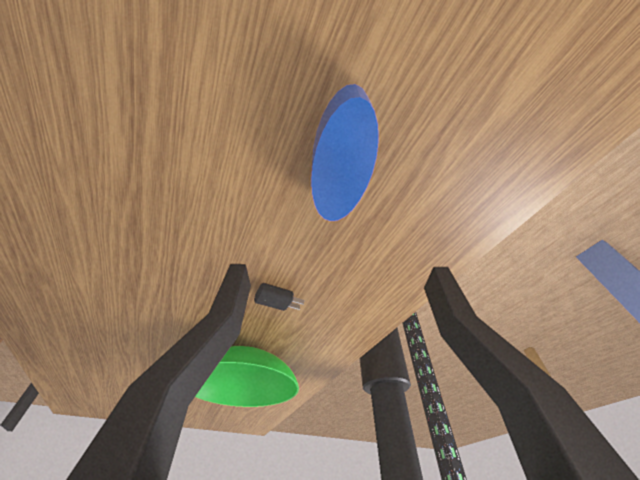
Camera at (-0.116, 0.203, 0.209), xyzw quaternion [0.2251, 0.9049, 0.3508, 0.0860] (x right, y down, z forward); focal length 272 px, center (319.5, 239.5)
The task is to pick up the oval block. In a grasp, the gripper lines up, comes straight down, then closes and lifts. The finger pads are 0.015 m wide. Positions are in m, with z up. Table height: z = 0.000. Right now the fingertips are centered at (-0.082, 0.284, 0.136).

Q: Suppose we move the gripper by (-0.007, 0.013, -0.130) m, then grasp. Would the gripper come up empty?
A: No
